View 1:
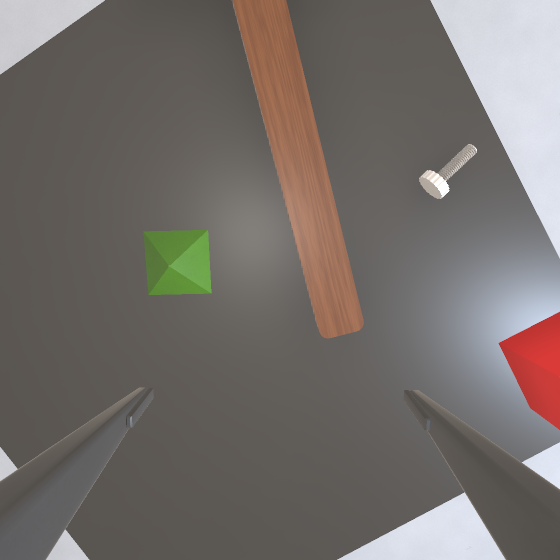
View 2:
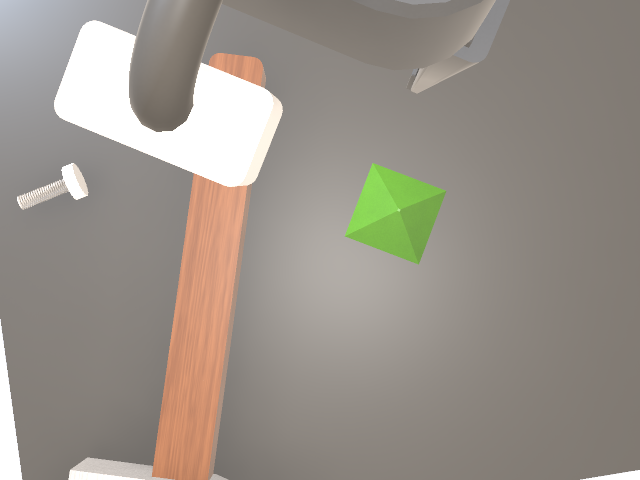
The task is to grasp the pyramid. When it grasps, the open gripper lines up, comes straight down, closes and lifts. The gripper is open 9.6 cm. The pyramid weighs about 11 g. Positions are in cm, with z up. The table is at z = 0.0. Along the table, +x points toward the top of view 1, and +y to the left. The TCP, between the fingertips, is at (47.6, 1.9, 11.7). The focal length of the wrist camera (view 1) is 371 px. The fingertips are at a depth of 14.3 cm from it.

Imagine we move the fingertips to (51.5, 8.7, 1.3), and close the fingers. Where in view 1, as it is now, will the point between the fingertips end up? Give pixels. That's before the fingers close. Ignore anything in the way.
(173, 264)

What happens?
It slips out of the fingers as they lift.

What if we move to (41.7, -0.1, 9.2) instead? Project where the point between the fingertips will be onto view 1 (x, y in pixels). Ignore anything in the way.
(320, 487)

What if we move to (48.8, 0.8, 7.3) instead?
(300, 331)

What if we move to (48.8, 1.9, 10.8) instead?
(278, 356)

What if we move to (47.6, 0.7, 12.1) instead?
(309, 398)

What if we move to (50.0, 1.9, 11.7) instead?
(278, 334)

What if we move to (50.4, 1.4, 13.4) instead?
(292, 337)

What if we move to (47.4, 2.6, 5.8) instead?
(265, 348)

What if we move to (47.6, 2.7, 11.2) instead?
(259, 387)
